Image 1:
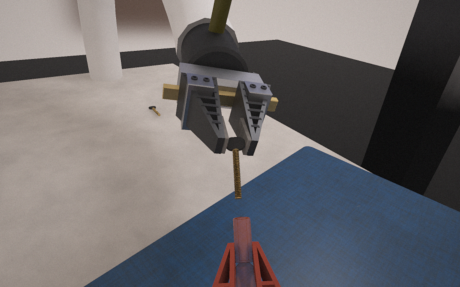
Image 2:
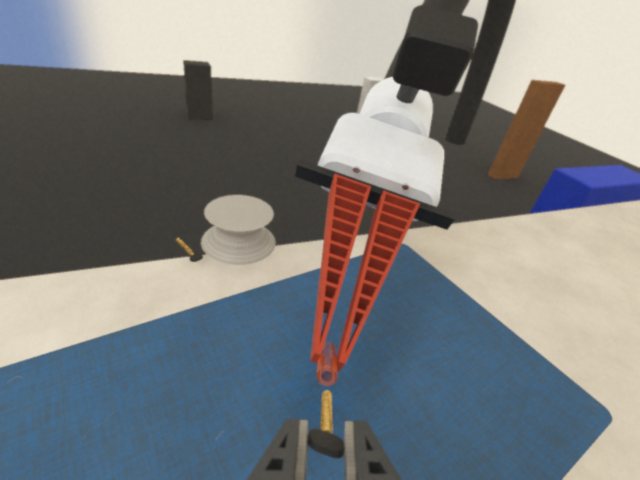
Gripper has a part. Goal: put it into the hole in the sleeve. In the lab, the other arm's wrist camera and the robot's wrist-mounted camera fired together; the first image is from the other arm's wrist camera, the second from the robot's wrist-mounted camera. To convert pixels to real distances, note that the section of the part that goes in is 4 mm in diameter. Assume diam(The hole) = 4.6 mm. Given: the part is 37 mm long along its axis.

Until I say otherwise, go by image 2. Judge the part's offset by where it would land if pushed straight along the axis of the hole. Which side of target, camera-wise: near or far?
Far.
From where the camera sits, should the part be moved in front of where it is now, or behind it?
in front
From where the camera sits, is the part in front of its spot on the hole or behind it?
behind
